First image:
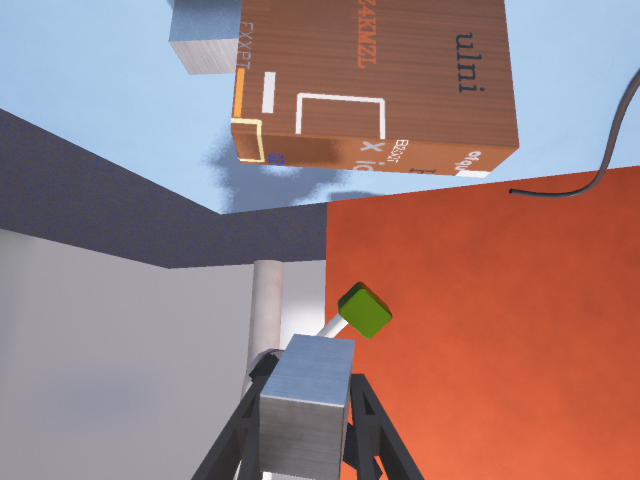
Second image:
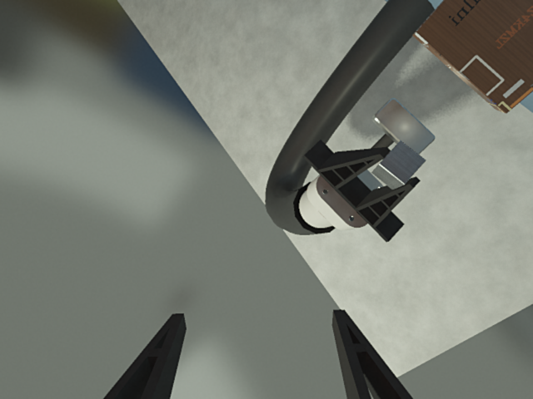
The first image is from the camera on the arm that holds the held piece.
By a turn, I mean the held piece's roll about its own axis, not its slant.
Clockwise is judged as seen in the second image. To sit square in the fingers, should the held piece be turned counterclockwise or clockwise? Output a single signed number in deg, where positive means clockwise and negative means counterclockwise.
+5
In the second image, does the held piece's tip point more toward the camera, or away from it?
Toward
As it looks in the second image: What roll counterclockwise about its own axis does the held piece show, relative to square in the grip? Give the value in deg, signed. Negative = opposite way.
+5
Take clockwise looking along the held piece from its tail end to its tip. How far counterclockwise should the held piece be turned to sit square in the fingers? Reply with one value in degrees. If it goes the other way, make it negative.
+5
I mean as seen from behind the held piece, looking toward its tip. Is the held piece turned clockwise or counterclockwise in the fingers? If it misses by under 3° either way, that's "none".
Clockwise
